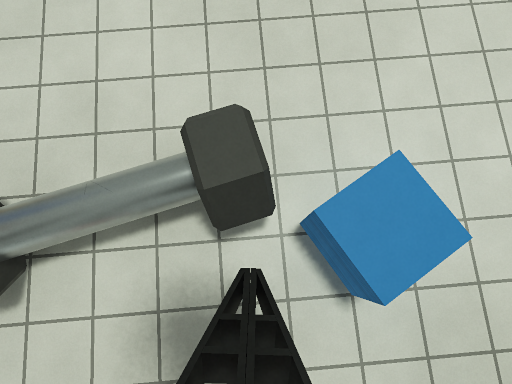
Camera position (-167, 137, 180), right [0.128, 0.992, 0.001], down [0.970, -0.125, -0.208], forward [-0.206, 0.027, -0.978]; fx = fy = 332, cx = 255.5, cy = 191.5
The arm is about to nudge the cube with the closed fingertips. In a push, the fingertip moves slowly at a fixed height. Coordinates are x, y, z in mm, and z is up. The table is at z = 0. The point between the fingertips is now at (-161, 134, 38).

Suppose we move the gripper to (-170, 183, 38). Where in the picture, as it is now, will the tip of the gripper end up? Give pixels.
(361, 241)

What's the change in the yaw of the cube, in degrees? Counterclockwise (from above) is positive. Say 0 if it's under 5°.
0
